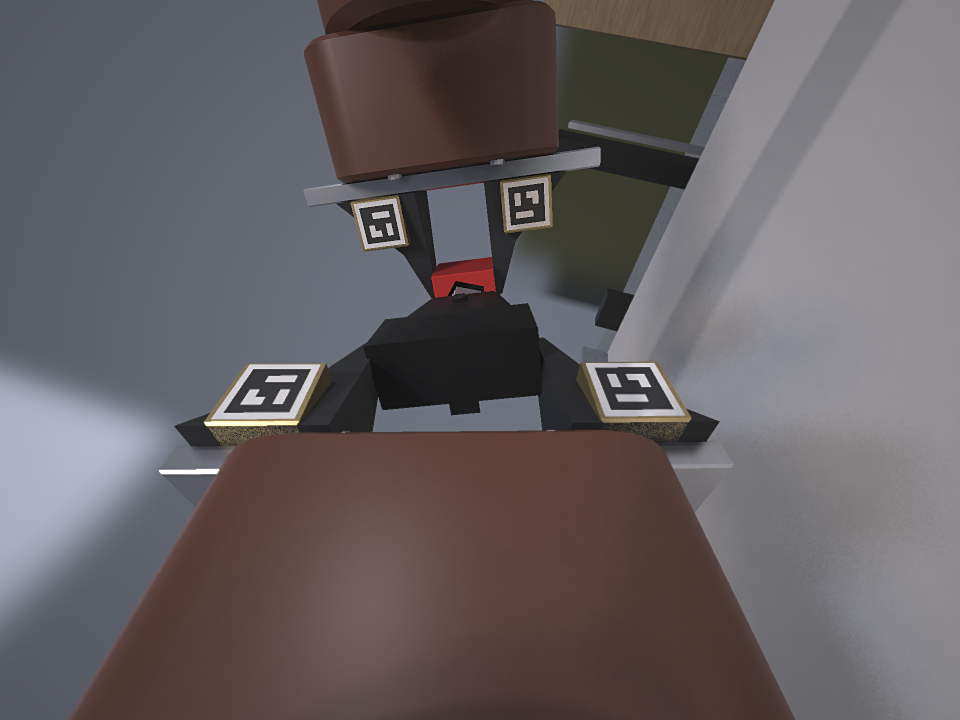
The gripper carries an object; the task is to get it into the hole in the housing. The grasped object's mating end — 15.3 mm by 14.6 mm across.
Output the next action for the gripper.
It's lined up and straight, so guide it straight in.
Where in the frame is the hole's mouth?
(466, 302)
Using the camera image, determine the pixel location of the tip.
(466, 304)
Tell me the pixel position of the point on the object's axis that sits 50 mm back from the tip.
(456, 363)
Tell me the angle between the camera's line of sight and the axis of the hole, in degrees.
18°
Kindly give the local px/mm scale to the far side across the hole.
2.4
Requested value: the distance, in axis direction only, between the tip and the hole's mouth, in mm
1.4 mm
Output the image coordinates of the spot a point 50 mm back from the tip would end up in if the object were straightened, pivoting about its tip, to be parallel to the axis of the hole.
(457, 363)
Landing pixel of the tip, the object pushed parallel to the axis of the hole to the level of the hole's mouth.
(466, 303)
